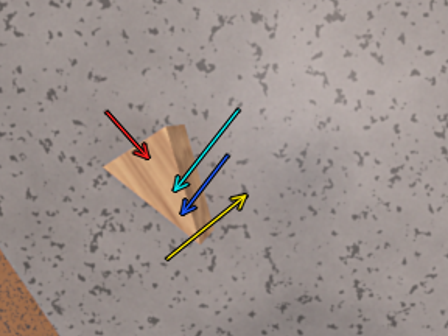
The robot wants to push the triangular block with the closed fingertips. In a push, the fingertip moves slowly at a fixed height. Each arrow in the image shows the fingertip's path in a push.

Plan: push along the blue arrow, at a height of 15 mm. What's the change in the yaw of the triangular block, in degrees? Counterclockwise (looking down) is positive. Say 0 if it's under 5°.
-38
